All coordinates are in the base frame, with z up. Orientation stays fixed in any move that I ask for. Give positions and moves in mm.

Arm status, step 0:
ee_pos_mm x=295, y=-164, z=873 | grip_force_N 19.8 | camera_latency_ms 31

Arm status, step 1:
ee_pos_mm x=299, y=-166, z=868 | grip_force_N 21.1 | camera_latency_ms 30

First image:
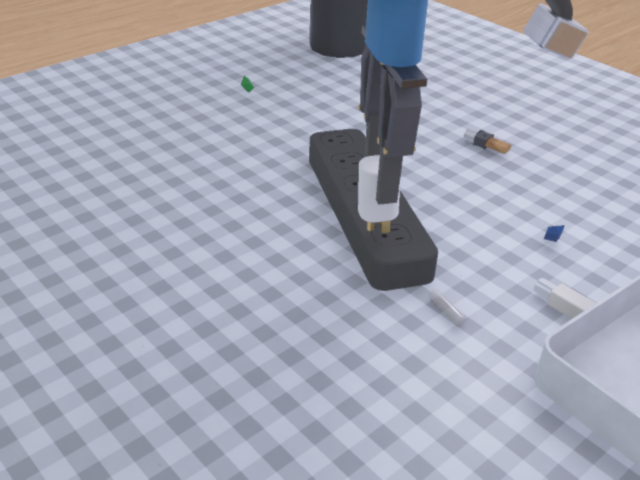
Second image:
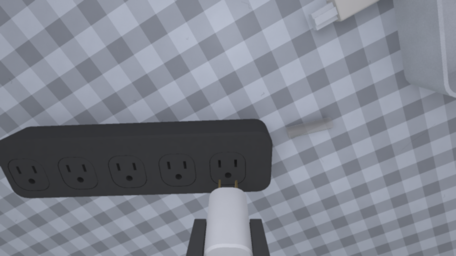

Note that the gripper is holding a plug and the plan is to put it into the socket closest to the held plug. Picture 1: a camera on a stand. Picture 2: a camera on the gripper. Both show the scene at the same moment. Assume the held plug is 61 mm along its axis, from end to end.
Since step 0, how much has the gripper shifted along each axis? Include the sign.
x=4, y=-2, z=-5
